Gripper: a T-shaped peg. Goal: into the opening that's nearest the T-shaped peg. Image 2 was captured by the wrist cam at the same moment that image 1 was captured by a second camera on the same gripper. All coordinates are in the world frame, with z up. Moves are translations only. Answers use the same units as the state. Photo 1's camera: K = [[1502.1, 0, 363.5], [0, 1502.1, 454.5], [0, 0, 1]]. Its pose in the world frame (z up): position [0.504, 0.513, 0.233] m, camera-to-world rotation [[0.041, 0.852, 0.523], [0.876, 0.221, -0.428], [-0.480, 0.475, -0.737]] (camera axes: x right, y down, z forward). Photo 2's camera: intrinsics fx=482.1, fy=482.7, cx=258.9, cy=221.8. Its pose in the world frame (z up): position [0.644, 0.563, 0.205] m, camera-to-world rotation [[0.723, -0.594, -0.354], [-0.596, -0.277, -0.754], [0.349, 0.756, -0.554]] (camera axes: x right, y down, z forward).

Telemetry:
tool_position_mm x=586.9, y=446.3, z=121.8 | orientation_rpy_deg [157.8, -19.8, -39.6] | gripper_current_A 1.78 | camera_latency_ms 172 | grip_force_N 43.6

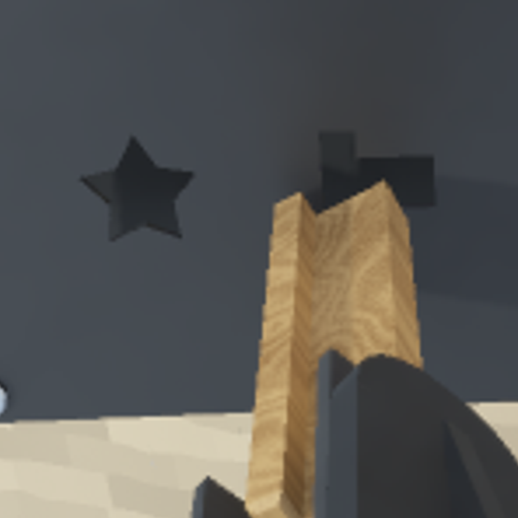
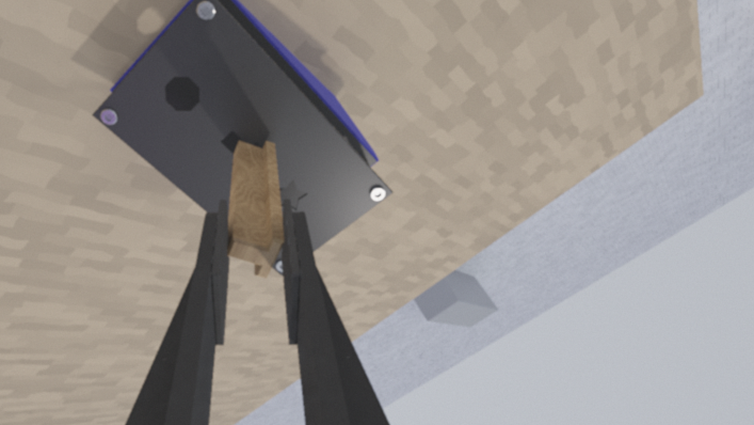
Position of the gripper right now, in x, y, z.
x=586.9, y=446.3, z=121.8
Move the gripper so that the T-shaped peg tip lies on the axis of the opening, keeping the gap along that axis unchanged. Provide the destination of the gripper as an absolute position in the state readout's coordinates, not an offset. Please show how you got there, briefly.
Now at x=586.9, y=446.3, z=121.8
Move by x=-4.1, y=3.8, z=-2.1
x: 586.9 - 4.1 = 582.8
y: 446.3 + 3.8 = 450.1
z: 121.8 - 2.1 = 119.7
Answer: x=582.8, y=450.1, z=119.7
